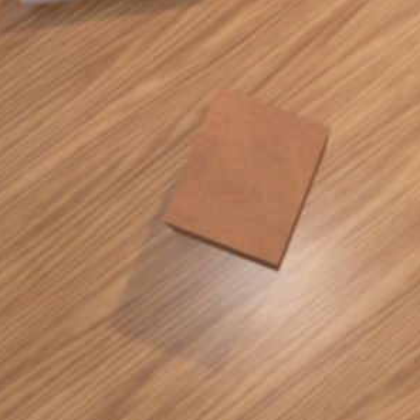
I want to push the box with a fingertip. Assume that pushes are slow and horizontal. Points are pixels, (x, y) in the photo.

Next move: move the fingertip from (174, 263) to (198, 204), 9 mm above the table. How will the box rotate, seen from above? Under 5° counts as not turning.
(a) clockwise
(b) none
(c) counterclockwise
a

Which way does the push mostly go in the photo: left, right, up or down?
up
